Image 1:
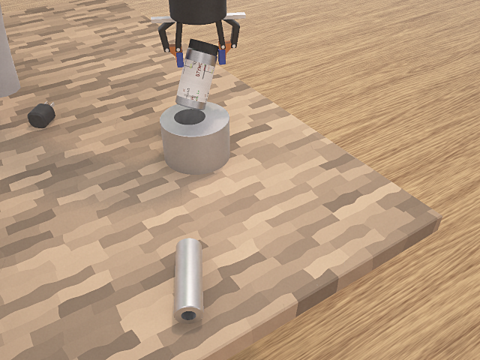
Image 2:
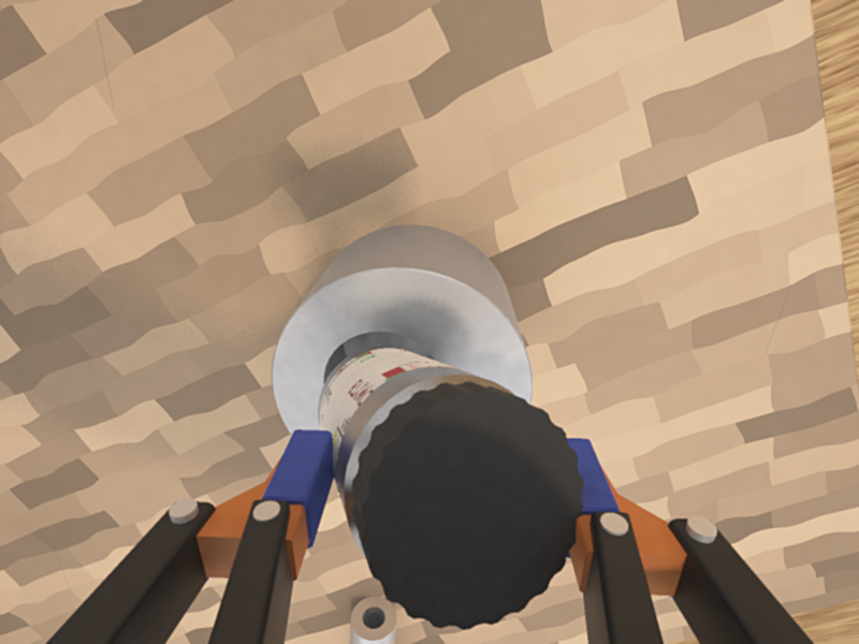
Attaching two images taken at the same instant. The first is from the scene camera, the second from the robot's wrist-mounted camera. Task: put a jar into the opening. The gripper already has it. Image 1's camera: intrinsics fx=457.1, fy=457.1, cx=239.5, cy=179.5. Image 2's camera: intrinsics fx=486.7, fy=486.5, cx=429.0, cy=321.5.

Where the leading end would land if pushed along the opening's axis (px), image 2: (386, 383)
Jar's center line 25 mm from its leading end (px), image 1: (193, 89)
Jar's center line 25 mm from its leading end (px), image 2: (396, 423)
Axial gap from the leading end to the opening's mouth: 16.0 mm
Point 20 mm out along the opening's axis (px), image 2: (375, 415)
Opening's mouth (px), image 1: (189, 116)
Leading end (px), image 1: (189, 106)
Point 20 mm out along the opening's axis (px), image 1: (188, 104)
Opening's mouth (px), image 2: (383, 385)
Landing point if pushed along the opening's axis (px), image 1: (190, 116)
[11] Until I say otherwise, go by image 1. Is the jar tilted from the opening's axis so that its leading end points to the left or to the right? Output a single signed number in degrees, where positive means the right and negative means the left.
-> -17.7
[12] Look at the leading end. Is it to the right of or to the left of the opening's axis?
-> Right
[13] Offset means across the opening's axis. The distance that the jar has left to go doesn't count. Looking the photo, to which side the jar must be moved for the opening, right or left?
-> Left
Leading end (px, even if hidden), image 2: (380, 407)
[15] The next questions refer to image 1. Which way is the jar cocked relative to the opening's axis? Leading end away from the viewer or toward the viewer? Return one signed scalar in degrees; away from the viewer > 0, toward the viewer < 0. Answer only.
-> -23.3
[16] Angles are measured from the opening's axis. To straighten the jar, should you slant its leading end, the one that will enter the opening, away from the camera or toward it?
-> away
